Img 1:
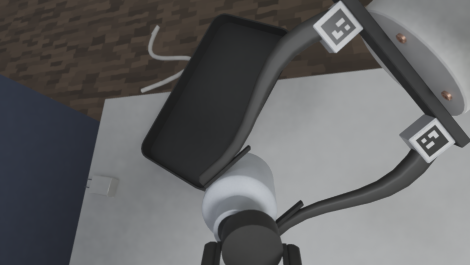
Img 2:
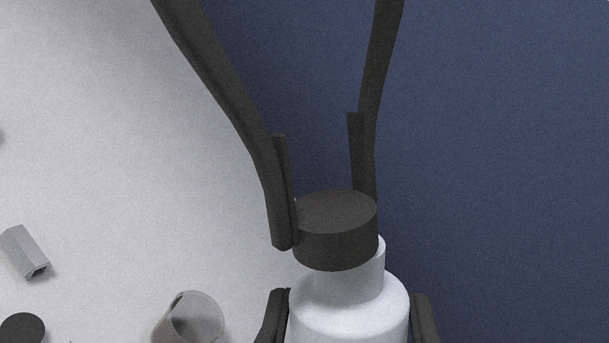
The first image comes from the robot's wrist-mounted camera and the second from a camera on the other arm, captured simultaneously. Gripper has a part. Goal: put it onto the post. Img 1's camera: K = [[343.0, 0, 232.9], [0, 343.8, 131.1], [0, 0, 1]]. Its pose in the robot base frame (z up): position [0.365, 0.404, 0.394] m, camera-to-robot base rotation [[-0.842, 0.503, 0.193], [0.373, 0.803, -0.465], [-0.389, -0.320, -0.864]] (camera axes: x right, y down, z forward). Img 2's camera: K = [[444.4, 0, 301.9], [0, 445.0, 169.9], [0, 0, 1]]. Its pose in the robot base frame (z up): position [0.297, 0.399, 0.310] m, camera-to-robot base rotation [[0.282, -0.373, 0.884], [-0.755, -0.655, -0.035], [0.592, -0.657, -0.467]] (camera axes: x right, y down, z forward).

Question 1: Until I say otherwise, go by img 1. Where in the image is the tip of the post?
(237, 232)

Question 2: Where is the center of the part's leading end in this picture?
(250, 234)

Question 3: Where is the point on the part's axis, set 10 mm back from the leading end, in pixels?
(251, 247)

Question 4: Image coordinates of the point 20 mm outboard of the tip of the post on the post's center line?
(235, 258)

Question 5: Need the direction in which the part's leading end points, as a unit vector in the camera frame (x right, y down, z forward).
[-0.03, -0.30, 0.95]

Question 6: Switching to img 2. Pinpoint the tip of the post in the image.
(349, 242)

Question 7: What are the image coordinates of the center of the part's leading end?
(335, 245)

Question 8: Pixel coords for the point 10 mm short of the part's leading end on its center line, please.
(332, 217)

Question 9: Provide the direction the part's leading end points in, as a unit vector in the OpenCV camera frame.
[0.12, 0.91, 0.41]

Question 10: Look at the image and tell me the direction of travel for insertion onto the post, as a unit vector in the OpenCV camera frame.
[0.03, 0.92, 0.38]

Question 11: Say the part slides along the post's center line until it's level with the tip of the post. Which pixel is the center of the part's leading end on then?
(335, 249)

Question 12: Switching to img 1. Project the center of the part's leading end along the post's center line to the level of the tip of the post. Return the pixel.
(250, 232)

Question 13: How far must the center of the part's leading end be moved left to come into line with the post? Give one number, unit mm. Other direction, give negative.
+6.1

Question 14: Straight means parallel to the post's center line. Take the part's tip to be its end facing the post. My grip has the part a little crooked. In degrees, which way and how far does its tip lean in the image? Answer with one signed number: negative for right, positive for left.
5.1°

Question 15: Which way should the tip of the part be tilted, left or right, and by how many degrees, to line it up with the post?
Right, 5.1 degrees

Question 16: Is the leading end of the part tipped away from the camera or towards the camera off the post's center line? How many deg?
towards, 1.8°
